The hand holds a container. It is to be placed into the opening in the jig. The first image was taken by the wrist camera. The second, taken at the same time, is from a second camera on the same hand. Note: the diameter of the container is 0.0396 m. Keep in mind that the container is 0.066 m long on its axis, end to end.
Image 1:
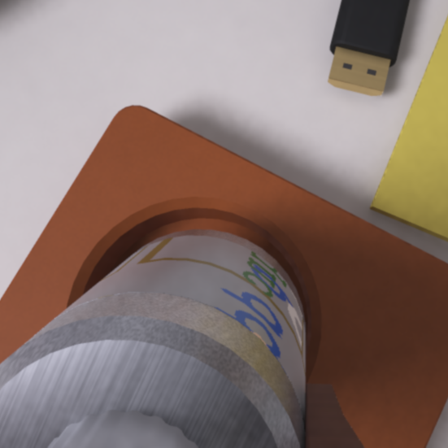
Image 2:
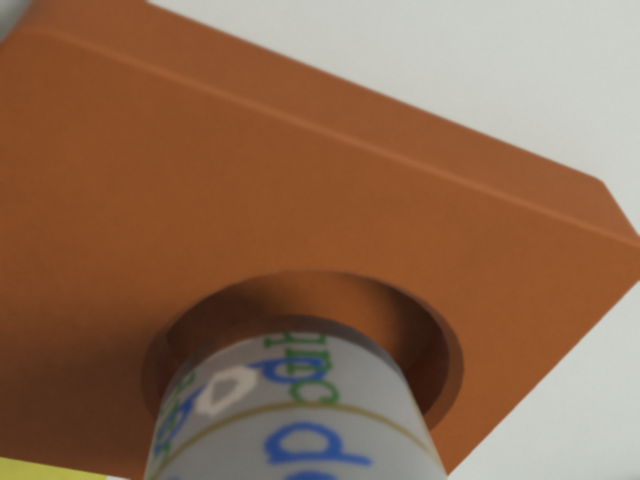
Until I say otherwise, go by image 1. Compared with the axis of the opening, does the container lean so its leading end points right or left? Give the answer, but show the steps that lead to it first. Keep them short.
Leading end at [204, 325]
30 mm back along its center line: [172, 394]
If it were straight, that would be at [186, 321]
The difference has a component of 12.7 px left
At about 6.74 px/mm, that's 12.7 / 6.74 = 1.9 mm
Its tail end leans asin(1.9 / 30) = 4° that way, so its leading end points right
So: right
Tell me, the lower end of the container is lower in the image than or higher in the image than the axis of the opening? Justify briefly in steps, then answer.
Leading end at [204, 325], opening at [194, 321]
Gap along the axis ≈ 7.5 mm
Pushed straight in, it lands at [208, 326]
Its miss has a component of 5.6 px down in the image
Scale that way ≈ 4.86 px/mm
Offset = 5.6 / 4.86 = 1.2 mm
So: lower
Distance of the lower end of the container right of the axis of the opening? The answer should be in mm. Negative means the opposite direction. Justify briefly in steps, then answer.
Leading end at [204, 325], opening at [194, 321]
Gap along the axis ≈ 7.5 mm
Pushed straight in, it lands at [208, 326]
Its miss has a component of 14.0 px right
Scale that way ≈ 4.81 px/mm
Offset = 14.0 / 4.81 = 2.9 mm
So: 2.9
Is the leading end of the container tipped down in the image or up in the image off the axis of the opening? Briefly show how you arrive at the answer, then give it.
Leading end at [204, 325]
30 mm back along its center line: [172, 394]
If it were straight, that would be at [186, 321]
The difference has a component of 73.4 px down in the image
At about 6.87 px/mm, that's 73.4 / 6.87 = 10.7 mm
Its tail end leans asin(10.7 / 30) = 21° that way, so its leading end points up in the image
So: up
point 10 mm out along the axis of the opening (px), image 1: [188, 319]
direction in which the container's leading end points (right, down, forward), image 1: [0.02, -0.16, 0.99]
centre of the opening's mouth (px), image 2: [304, 388]
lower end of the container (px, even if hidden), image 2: [287, 424]
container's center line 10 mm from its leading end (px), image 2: [291, 463]
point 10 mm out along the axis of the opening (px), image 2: [307, 440]
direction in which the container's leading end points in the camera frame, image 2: [-0.10, -0.31, 0.94]
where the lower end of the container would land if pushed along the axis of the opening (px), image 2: [286, 385]
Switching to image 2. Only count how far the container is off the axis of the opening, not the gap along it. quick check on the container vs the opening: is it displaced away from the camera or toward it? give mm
toward the camera, 1.0 mm
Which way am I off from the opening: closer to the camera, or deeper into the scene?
Closer to the camera.
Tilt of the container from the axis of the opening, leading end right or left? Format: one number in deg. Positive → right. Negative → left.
-2
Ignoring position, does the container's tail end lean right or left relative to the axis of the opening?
right
